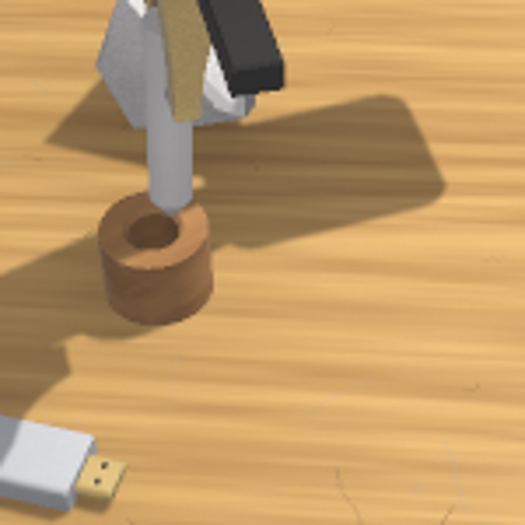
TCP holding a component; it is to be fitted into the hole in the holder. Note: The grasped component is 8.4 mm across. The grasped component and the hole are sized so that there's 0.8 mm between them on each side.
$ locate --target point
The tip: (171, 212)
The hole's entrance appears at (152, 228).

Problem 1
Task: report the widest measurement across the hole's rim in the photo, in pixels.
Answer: 52
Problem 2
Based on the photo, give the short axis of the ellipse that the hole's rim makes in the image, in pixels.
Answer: 36
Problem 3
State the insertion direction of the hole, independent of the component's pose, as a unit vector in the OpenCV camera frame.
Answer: [0.05, 0.76, 0.65]
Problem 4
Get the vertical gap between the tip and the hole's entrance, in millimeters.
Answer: 3.4
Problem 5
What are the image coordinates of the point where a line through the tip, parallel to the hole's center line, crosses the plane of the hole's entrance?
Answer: (173, 225)
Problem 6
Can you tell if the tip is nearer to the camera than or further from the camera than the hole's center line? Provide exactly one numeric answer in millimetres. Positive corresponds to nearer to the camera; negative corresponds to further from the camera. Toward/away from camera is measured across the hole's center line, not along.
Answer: -0.4
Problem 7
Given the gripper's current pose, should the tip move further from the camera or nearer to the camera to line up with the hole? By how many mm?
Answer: 0.4 mm nearer
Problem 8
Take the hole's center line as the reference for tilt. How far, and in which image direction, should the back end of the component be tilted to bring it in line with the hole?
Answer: 3° to the left
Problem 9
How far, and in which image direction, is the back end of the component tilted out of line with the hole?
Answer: 3° to the right
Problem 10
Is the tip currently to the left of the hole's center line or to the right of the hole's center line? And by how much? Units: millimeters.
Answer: 3.9 mm right
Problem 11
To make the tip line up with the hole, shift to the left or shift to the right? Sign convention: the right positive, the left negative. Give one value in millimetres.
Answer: -3.9
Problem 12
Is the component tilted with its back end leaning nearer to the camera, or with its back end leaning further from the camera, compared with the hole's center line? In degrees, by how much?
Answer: 1° nearer
